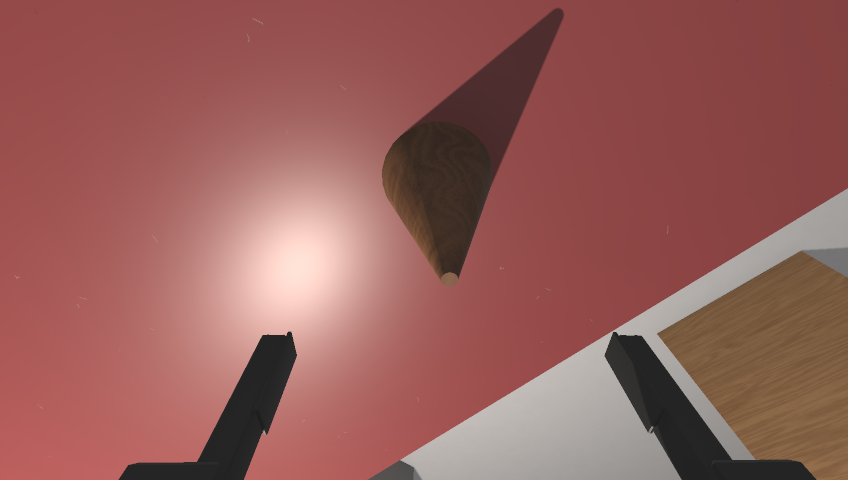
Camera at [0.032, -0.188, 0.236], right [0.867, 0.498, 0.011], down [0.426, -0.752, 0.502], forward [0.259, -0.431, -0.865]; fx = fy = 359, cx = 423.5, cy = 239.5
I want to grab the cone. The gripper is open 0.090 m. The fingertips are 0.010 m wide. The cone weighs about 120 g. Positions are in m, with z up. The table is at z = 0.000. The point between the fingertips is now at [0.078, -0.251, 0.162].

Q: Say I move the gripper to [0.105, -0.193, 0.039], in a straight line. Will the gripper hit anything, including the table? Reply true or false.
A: false
